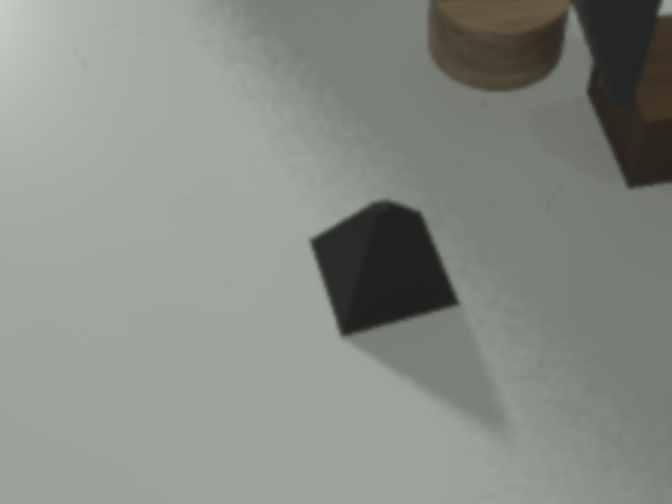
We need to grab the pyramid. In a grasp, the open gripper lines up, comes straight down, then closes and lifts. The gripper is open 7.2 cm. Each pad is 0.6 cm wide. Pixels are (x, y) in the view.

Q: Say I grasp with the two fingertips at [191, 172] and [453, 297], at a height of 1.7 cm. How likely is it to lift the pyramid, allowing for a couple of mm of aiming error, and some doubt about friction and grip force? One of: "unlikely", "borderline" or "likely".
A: unlikely
